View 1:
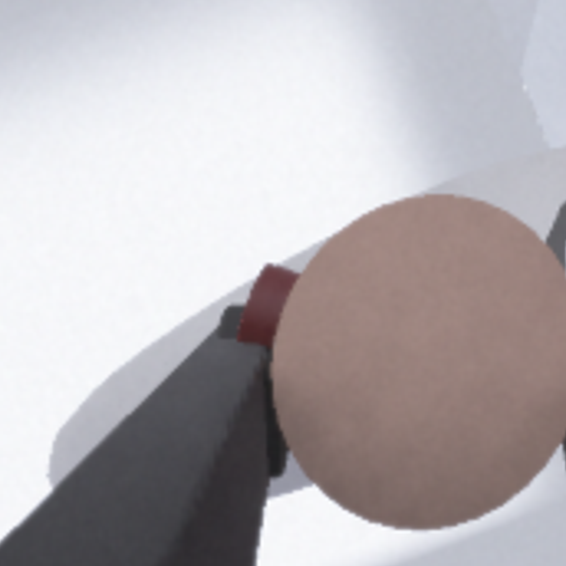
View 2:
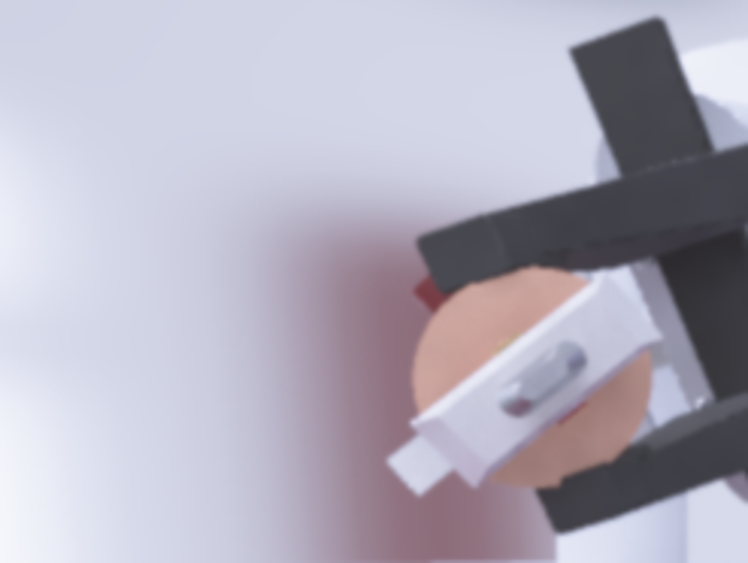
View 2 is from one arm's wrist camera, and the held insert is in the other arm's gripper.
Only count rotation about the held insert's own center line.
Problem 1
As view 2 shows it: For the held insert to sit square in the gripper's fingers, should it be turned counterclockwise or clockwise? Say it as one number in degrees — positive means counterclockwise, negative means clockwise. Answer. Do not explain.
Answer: -19

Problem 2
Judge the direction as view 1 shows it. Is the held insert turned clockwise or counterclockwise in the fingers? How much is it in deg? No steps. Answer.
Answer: Clockwise, 19°
